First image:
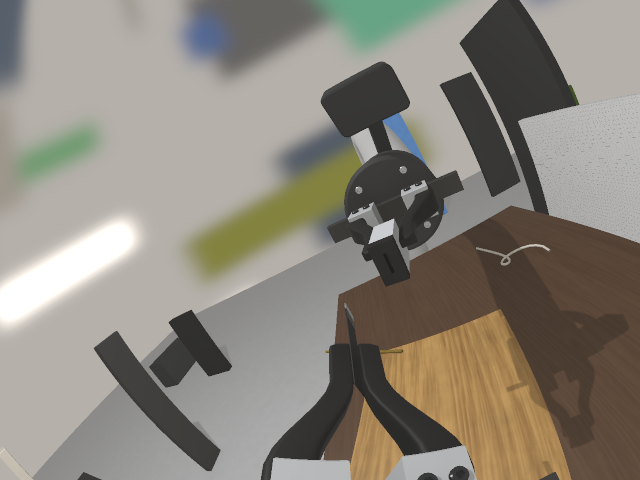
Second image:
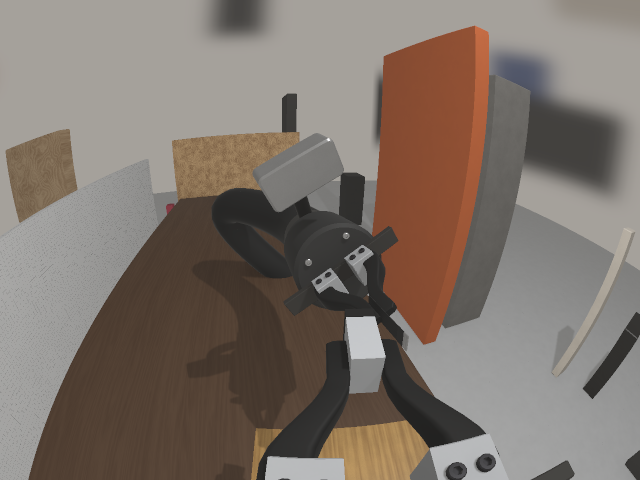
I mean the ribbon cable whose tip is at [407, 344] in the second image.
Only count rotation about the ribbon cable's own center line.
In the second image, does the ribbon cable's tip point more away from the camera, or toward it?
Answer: Toward
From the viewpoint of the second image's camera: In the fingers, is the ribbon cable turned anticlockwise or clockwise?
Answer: Clockwise
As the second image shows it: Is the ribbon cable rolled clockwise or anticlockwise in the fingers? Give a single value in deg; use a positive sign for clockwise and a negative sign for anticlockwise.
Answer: 30
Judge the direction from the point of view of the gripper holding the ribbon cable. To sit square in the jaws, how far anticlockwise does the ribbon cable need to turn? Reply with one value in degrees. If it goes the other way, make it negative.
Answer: -30
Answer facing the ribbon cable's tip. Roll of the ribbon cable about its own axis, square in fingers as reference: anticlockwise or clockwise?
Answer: Clockwise
